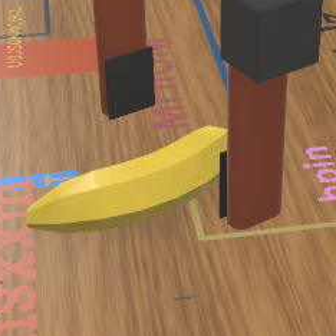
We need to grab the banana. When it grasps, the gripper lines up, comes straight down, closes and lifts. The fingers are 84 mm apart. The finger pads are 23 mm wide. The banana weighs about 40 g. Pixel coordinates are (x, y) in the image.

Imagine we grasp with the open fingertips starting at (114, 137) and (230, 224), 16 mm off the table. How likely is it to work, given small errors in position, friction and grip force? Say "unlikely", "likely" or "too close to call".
too close to call
